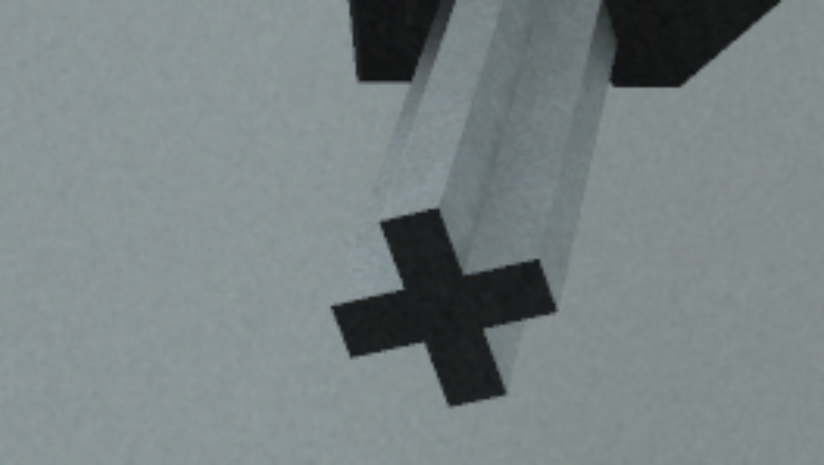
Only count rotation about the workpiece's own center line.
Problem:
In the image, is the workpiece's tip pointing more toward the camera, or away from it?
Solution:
toward
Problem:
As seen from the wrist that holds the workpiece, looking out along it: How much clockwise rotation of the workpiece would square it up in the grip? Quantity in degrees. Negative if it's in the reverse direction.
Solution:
-12
